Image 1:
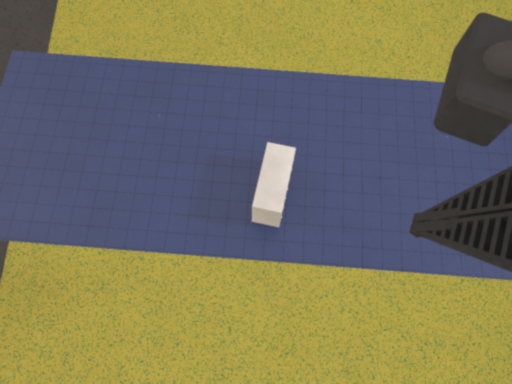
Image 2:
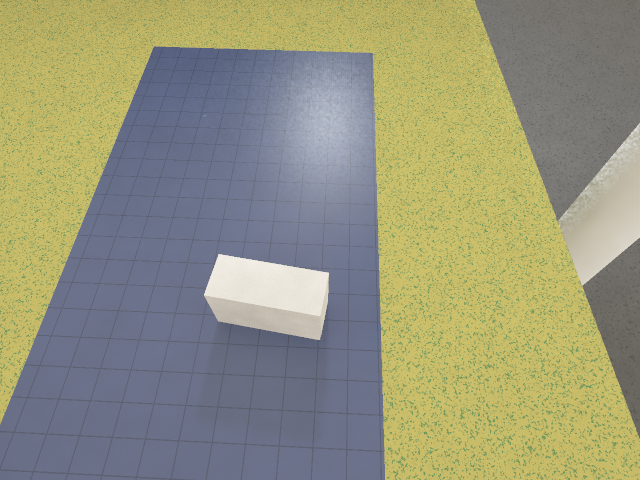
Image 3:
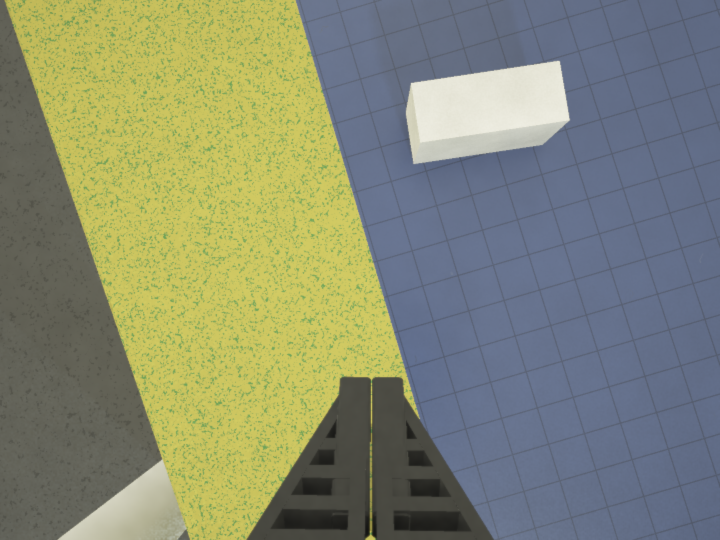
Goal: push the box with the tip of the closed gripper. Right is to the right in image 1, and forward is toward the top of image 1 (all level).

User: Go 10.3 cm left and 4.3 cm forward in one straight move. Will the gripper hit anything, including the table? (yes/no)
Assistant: no
